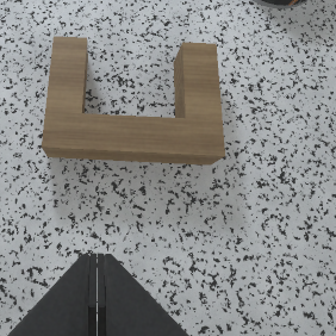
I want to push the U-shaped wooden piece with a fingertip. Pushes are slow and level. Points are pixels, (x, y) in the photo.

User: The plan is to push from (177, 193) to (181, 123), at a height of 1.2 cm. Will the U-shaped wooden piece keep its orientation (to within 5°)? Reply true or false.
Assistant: false
